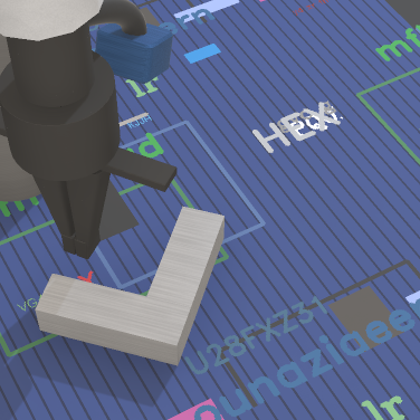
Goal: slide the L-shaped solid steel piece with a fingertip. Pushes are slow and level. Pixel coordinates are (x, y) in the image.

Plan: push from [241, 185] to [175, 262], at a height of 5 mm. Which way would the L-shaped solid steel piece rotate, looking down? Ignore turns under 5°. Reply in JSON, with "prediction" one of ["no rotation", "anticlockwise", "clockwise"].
{"prediction": "no rotation"}
